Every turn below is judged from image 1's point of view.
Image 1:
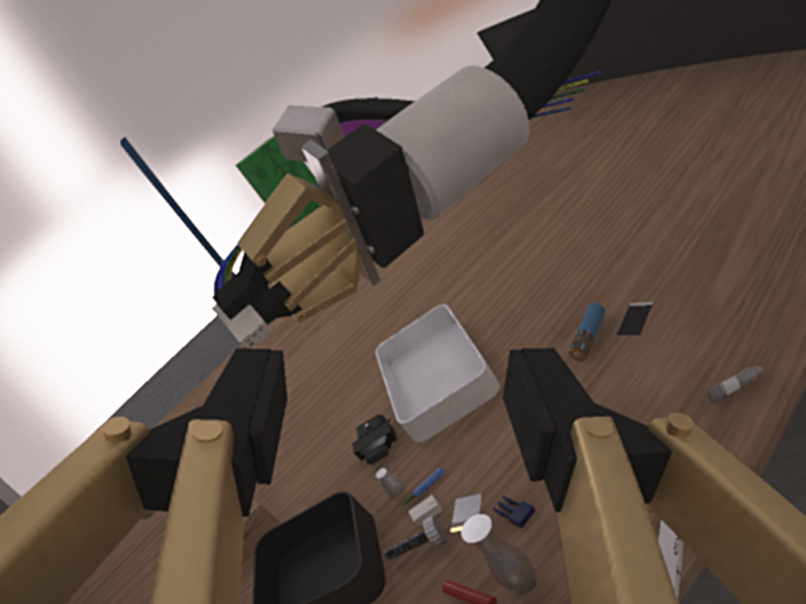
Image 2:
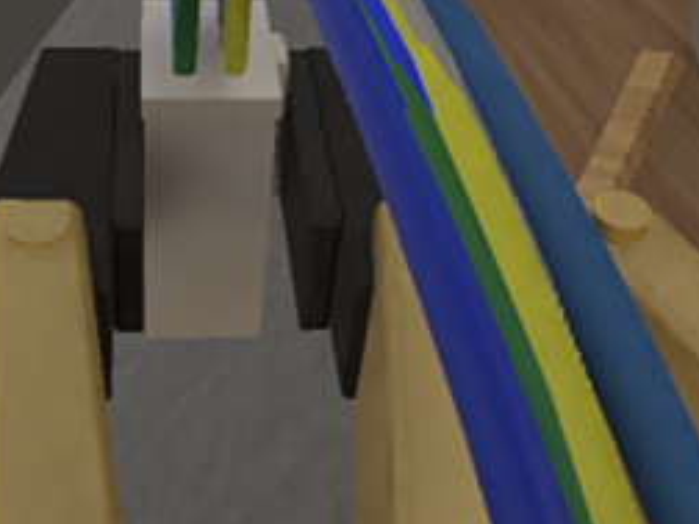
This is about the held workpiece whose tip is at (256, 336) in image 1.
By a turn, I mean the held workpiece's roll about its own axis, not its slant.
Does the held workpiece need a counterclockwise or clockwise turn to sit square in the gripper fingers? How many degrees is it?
0°
